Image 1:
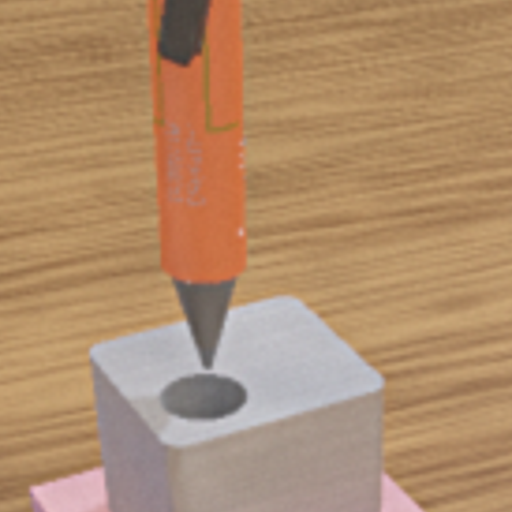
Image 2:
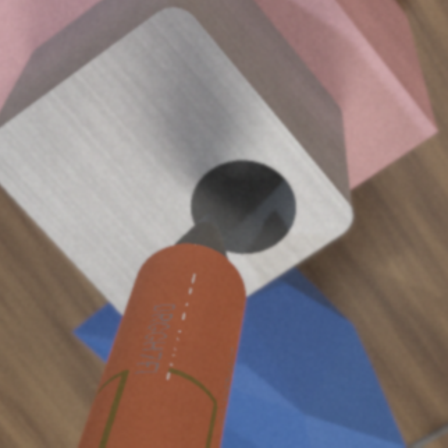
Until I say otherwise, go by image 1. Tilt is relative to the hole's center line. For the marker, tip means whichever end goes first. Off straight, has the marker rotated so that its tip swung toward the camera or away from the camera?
Toward the camera
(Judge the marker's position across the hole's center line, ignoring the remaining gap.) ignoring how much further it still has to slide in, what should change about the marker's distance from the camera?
make it closer
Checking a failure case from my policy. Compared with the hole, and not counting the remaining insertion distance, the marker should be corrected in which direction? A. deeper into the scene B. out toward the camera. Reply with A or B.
B
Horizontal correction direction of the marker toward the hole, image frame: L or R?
L
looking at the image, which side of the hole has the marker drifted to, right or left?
right
